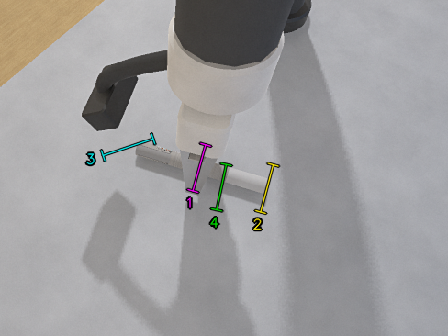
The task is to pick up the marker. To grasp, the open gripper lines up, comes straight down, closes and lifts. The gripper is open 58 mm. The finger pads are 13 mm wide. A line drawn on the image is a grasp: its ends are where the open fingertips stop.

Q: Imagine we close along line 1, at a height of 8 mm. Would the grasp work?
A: Yes.
